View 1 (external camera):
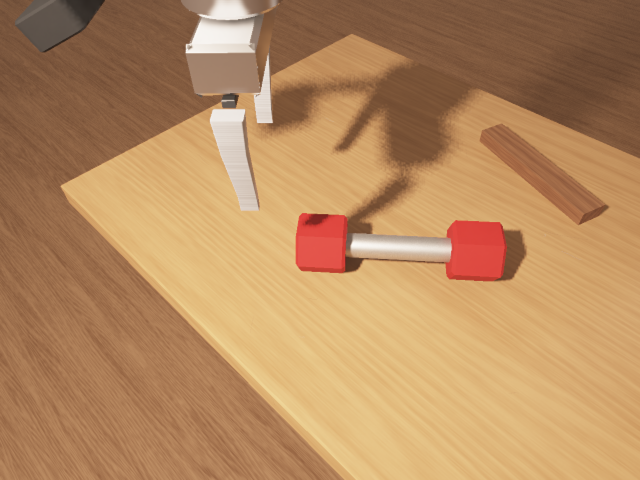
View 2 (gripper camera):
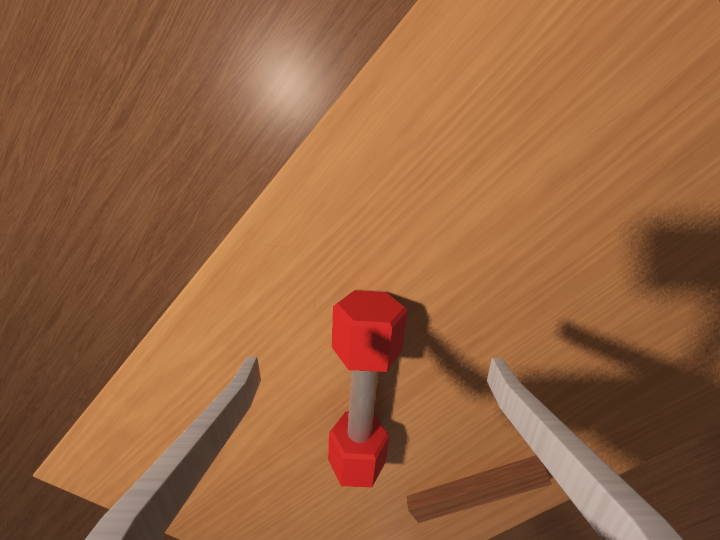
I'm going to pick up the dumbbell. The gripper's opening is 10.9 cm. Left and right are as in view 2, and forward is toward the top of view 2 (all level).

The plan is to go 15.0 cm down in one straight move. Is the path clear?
No
